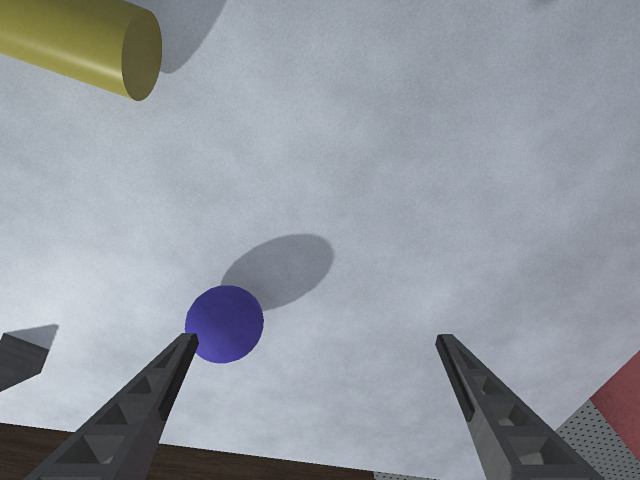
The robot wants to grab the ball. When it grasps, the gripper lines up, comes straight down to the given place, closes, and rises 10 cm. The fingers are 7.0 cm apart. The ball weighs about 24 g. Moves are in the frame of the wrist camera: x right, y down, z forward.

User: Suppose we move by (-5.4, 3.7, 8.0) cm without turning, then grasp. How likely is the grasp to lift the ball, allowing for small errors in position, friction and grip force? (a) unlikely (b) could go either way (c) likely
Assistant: a
